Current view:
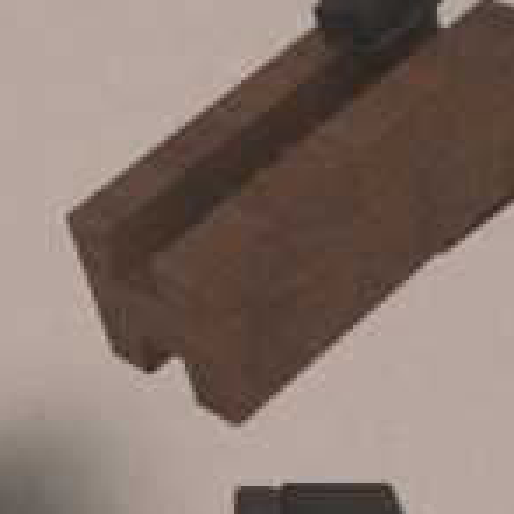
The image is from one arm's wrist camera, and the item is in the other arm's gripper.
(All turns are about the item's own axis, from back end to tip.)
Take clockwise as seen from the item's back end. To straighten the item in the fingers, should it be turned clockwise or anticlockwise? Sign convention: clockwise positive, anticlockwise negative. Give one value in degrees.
10

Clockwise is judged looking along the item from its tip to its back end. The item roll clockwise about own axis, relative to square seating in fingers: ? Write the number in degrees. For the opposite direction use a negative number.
10

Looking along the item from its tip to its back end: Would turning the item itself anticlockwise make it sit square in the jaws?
Yes
